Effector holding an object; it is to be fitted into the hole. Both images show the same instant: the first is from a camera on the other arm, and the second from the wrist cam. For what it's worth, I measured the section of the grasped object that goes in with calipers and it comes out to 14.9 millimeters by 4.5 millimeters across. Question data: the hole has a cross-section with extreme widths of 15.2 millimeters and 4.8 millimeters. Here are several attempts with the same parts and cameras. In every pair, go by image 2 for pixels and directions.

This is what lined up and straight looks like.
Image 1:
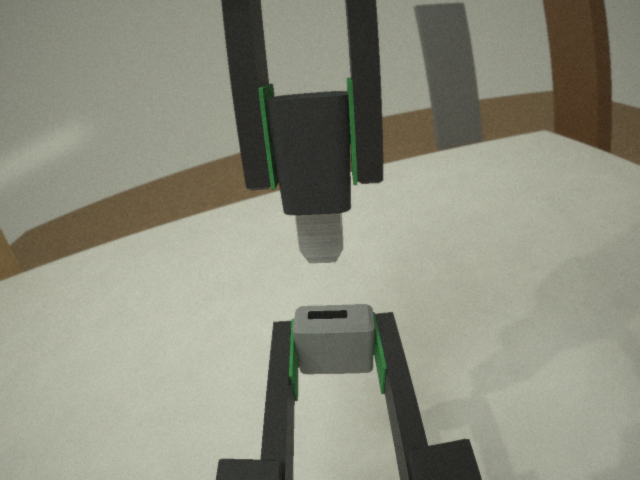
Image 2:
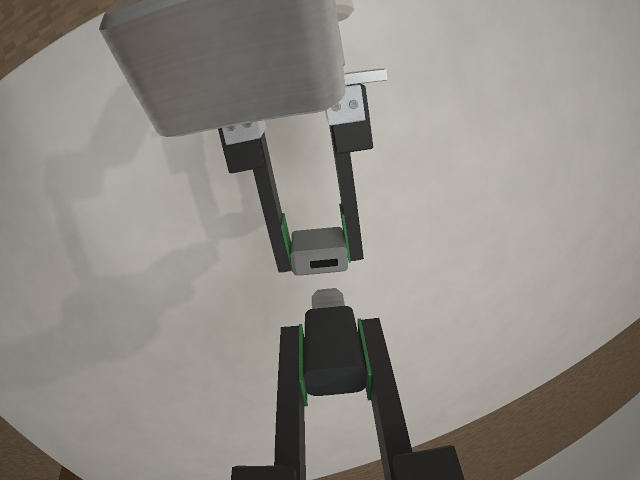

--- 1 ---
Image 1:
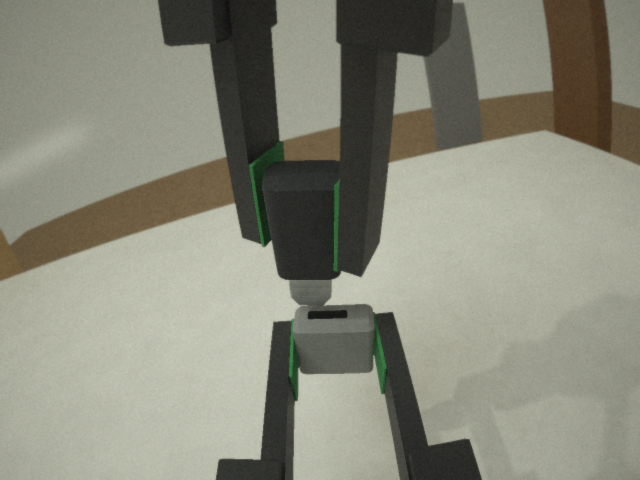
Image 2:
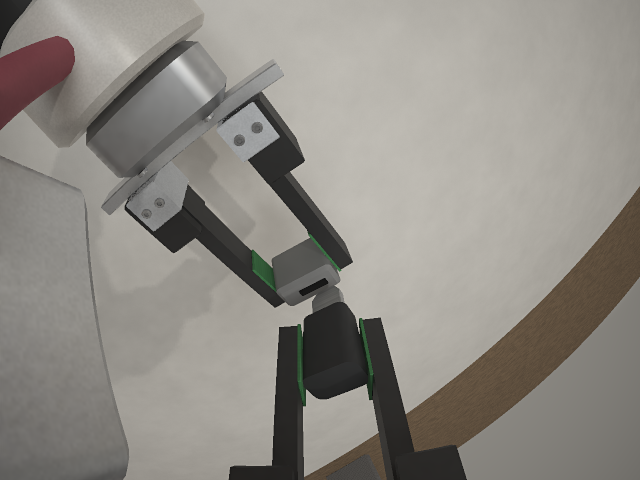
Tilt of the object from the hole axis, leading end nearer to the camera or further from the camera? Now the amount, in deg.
Further, 11°

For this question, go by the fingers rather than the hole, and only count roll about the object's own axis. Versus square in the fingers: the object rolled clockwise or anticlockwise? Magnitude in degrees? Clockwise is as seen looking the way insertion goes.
Anticlockwise, 25°

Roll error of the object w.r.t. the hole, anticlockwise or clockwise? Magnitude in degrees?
Anticlockwise, 2°
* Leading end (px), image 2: (326, 291)

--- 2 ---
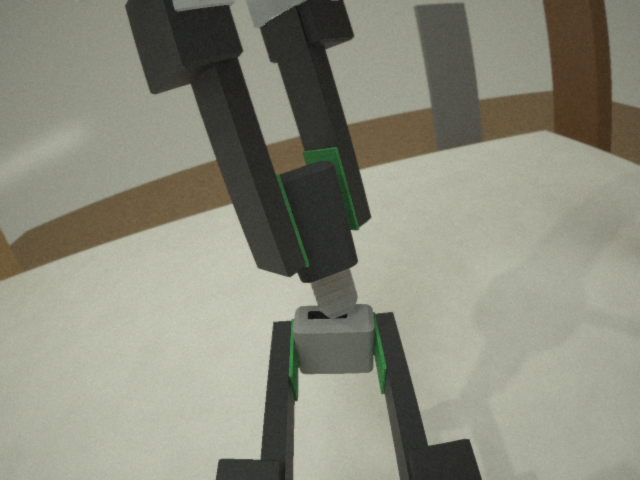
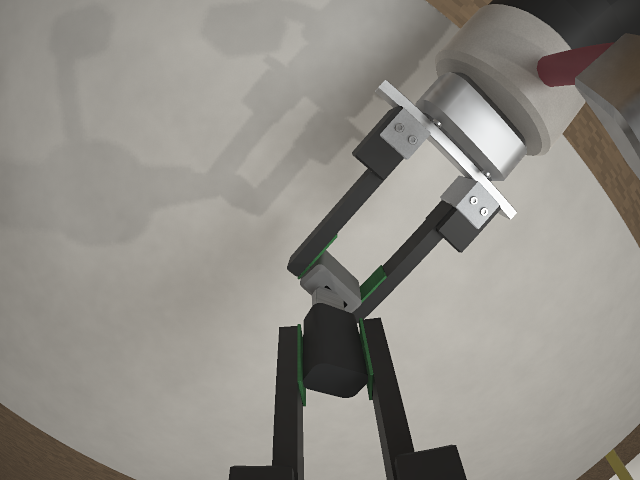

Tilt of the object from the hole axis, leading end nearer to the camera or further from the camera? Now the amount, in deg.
Nearer, 12°

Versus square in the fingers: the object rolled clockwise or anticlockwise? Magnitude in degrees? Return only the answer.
Clockwise, 32°

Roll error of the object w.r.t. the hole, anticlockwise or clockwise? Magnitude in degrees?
Anticlockwise, 18°
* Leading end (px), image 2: (326, 291)

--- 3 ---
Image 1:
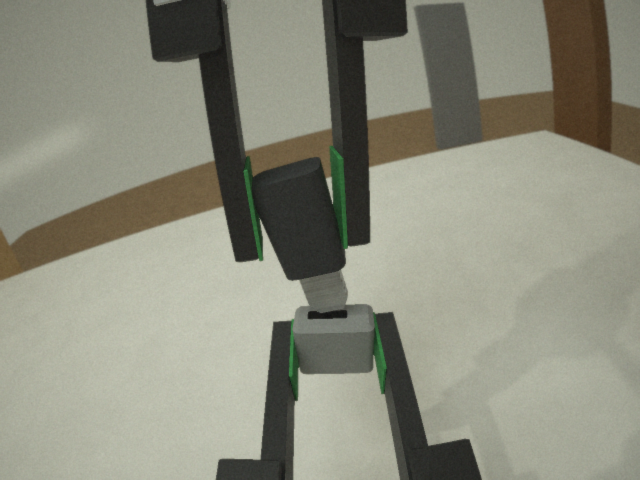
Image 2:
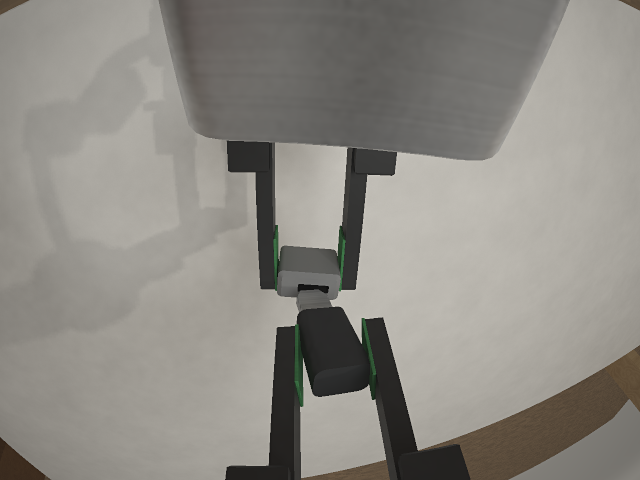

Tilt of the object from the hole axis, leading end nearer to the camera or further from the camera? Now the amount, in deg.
Nearer, 1°

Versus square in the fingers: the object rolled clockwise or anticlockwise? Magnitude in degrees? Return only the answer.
Clockwise, 11°

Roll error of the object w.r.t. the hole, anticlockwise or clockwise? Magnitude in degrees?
Anticlockwise, 1°
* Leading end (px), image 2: (309, 292)
